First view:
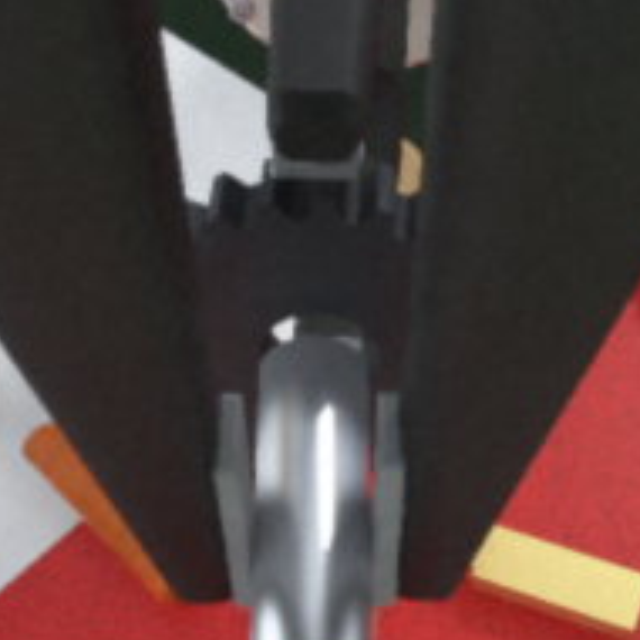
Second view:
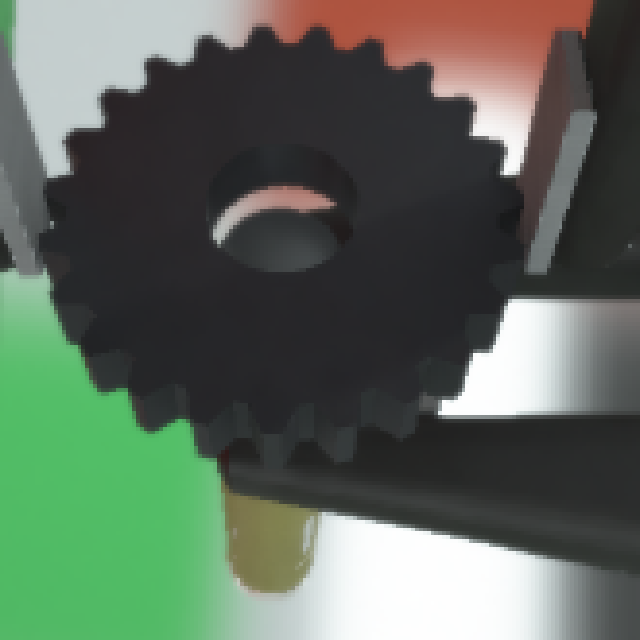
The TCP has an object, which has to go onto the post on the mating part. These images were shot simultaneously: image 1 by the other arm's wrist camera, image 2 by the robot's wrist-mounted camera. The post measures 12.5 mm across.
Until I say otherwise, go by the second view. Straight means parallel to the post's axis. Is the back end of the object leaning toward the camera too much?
No

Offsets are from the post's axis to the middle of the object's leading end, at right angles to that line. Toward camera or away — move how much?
0.8 mm toward the camera.

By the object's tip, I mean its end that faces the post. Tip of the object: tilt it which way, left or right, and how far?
2° to the left

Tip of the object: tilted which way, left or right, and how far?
2° to the right
